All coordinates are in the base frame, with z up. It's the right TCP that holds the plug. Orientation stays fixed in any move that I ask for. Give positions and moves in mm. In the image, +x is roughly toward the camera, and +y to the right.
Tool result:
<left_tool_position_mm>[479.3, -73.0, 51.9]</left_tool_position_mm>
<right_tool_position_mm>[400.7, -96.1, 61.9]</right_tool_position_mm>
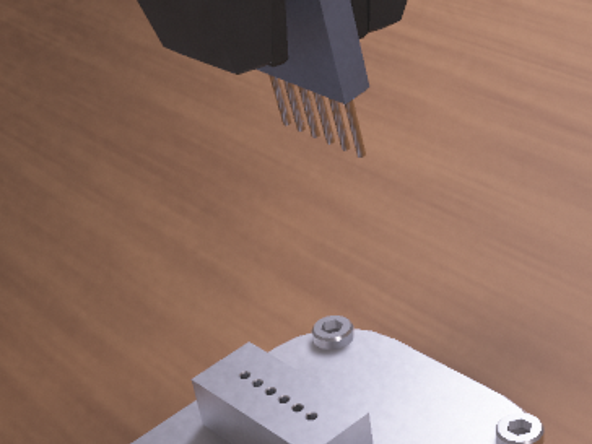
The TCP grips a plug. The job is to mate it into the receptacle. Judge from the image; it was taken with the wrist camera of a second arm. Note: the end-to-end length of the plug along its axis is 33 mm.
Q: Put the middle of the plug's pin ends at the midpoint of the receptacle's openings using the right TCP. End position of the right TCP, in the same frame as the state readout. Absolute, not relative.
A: [406.4, -106.4, 31.2]
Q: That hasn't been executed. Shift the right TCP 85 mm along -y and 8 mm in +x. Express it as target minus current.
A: [8.0, -85.0, 0.0]
